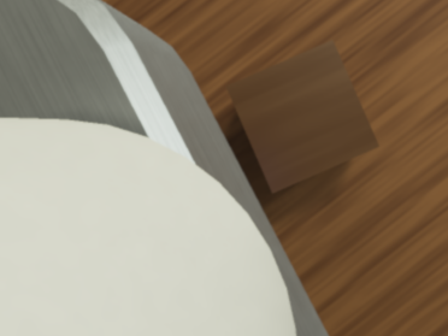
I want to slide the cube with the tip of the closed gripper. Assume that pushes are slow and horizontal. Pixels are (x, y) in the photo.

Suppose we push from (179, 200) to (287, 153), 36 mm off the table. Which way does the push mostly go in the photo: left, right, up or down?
right

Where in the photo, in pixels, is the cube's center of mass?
(302, 117)

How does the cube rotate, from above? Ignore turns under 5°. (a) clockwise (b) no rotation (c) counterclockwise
c
